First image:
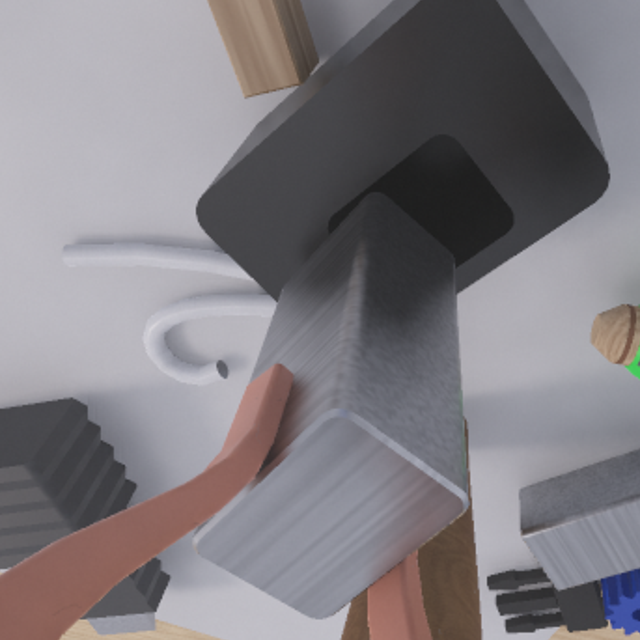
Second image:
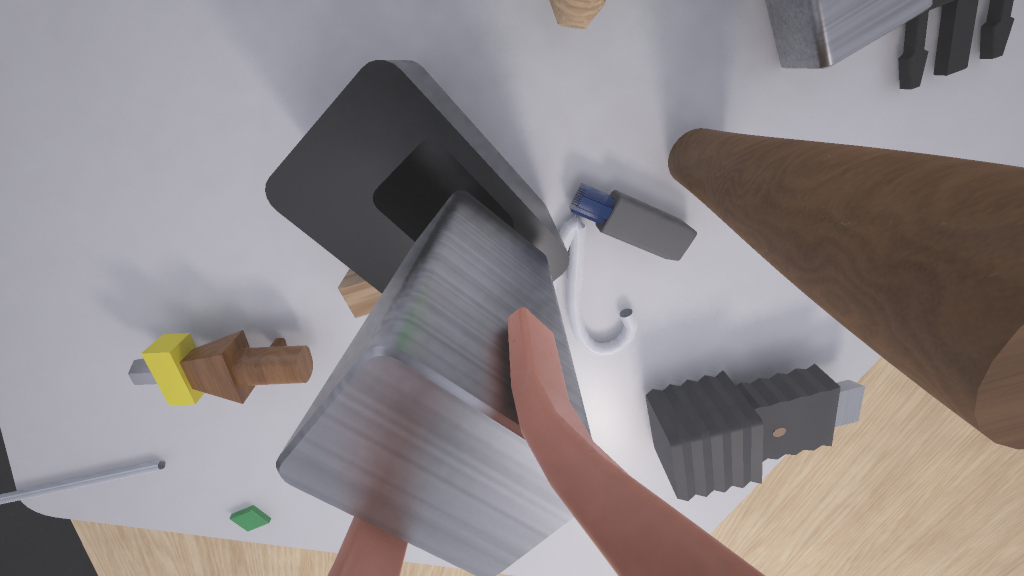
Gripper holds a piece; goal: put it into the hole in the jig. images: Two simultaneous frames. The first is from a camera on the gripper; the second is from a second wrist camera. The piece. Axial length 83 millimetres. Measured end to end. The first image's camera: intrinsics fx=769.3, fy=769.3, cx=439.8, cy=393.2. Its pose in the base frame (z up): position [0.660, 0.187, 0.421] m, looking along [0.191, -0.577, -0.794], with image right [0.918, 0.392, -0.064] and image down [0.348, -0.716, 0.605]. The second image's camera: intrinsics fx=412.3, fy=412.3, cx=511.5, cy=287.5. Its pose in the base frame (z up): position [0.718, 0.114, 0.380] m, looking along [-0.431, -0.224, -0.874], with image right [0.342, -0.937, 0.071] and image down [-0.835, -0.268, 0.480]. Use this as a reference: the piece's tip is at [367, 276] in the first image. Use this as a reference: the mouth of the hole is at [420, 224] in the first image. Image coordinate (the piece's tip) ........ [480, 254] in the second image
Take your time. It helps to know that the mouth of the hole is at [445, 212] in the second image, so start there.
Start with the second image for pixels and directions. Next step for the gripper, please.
Swing the piece's tail end 4° right and 3° farther from the camera, pivoting on its tip. Roll it 8° clockwise, as seen from its tail end. Move the piece 12.0 mm left and 9.6 mm closer to the camera. Then slide it straight in.

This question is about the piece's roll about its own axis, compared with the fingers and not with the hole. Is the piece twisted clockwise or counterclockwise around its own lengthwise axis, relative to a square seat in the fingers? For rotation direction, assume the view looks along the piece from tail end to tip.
counterclockwise
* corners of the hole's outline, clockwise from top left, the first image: [319, 225], [446, 125], [522, 223], [397, 308]
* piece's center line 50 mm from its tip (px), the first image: [348, 398]
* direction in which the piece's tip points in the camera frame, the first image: [-0.01, -0.56, 0.83]
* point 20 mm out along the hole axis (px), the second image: [439, 236]
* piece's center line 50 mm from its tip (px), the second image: [466, 342]
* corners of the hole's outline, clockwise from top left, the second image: [430, 132], [519, 225], [457, 279], [366, 199]
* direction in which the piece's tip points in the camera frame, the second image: [-0.01, -0.42, 0.91]
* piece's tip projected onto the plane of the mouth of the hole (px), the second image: [480, 245]
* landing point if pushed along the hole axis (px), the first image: [371, 261]
